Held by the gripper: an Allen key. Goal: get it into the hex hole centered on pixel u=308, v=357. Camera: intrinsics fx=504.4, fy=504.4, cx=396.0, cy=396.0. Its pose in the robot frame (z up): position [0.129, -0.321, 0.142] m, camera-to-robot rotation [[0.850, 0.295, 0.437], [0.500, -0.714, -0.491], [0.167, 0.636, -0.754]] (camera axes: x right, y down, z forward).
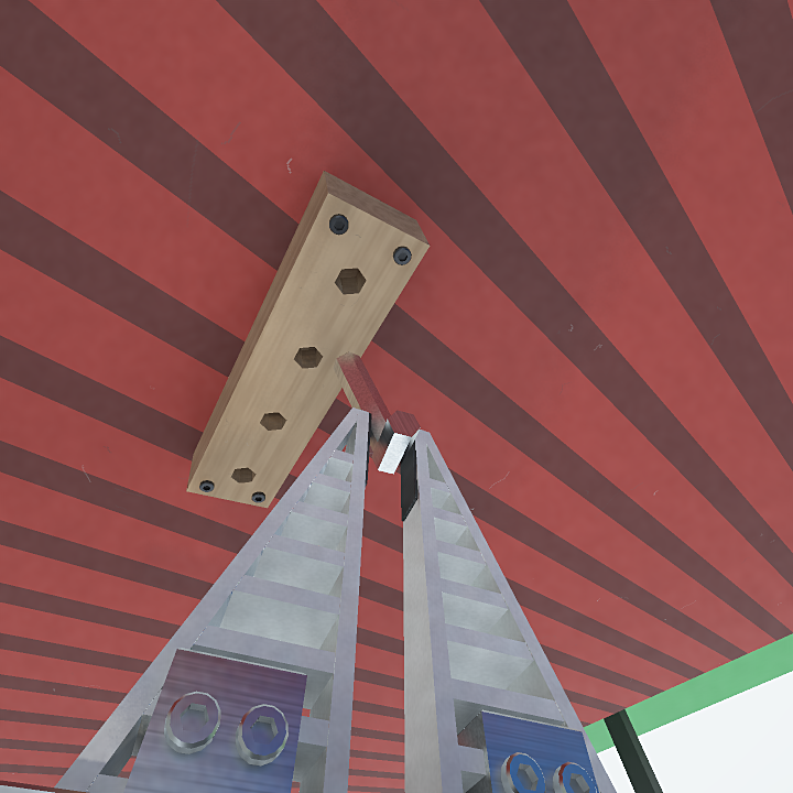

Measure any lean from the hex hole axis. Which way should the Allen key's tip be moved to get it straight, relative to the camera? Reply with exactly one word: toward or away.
away
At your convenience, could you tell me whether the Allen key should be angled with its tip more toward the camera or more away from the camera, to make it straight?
Away
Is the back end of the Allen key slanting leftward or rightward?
It slants rightward.
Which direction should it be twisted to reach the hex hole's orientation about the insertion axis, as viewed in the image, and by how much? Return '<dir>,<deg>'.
clockwise,17
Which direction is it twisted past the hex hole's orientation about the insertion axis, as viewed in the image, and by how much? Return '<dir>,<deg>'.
counterclockwise,17
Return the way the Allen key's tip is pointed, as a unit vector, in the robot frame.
[-0.33, 0.06, -0.94]
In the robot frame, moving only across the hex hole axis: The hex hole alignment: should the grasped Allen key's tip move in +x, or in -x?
-x
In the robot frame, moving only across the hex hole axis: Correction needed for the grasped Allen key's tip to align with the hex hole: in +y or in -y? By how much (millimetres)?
-y, 7.8 mm
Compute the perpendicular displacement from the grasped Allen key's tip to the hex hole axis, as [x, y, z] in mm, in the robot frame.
[-7.7, -7.8, 0.0]
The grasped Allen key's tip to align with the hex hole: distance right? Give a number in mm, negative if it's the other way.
-10.6
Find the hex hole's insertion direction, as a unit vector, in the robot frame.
[0.00, 0.00, -1.00]
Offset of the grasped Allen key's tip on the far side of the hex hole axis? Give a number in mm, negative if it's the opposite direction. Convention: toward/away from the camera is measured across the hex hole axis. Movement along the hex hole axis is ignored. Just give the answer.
-2.8
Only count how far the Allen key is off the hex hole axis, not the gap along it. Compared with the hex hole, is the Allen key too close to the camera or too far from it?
Too close
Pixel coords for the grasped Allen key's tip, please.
[345, 361]
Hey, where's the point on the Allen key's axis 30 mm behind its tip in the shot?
[387, 444]
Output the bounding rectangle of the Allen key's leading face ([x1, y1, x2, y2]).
[334, 352, 356, 369]
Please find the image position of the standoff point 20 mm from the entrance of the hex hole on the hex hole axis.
[311, 401]
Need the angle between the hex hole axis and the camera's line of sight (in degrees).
35 degrees
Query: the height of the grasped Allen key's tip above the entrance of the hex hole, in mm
7.3 mm
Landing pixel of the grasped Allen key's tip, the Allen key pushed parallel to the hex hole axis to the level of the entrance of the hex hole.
[343, 346]
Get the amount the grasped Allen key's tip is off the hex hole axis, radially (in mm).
10.9 mm
